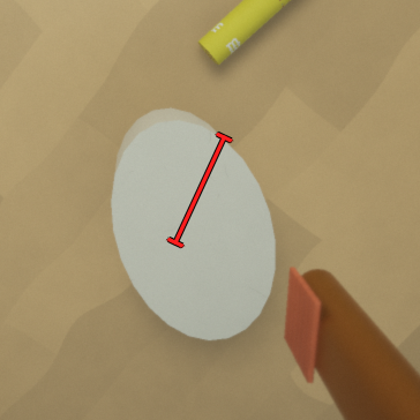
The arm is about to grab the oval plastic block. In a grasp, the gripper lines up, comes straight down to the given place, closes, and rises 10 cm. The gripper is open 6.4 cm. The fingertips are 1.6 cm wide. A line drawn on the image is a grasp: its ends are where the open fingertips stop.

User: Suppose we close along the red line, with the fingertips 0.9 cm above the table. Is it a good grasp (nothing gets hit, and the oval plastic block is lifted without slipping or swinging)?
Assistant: No
